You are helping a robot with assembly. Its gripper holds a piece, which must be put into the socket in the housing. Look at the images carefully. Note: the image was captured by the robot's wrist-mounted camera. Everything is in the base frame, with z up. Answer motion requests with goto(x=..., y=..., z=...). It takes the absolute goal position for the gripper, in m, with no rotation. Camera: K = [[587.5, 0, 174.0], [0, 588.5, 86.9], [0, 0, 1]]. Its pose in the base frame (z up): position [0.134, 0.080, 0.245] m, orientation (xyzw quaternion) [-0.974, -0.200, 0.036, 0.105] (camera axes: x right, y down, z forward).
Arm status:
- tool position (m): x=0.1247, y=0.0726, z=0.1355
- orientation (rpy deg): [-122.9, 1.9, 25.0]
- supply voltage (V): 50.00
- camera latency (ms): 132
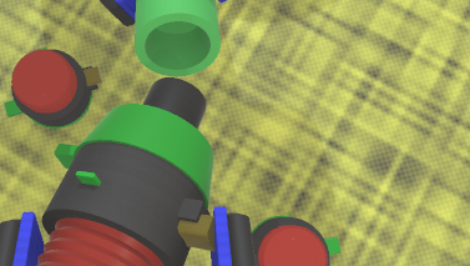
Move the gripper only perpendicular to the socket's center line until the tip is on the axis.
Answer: goto(x=0.1236, y=0.0752, z=0.1403)
